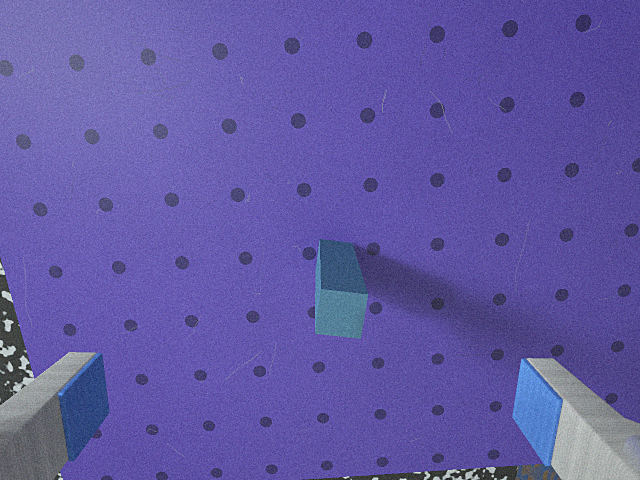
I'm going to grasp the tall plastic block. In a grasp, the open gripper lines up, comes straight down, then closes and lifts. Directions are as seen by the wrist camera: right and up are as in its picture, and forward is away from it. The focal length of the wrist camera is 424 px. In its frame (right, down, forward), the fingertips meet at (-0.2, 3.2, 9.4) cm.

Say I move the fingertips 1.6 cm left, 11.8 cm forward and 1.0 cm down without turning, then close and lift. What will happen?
A finger catches its edge, and pushes it aside.

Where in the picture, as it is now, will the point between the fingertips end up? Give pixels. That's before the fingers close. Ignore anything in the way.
(284, 323)
